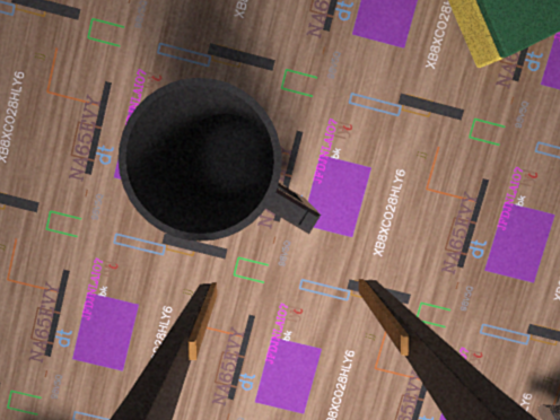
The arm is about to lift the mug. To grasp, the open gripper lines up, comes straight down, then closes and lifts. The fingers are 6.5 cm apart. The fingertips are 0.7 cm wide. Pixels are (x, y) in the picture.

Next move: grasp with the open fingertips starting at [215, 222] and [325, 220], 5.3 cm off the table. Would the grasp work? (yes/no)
no
